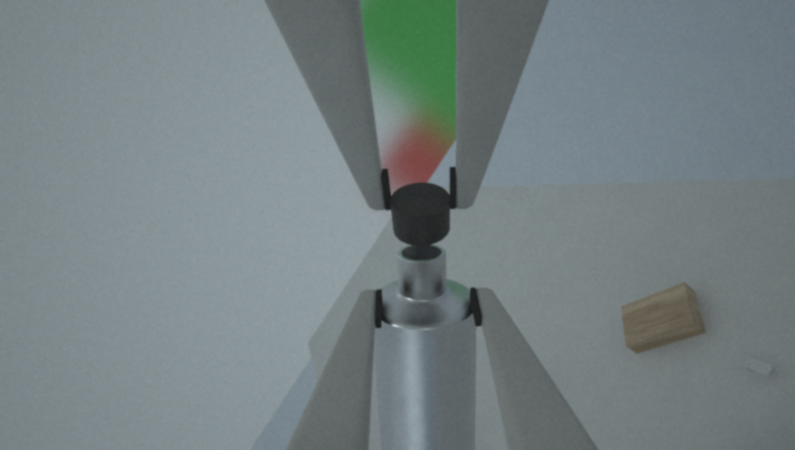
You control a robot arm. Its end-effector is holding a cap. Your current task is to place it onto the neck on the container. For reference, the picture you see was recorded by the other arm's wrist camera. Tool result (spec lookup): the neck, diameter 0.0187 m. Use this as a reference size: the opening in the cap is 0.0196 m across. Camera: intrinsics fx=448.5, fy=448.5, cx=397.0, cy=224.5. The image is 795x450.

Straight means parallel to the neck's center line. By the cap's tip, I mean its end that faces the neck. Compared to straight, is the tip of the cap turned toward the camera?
No
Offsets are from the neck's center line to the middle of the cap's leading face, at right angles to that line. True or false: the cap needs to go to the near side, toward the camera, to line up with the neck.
True
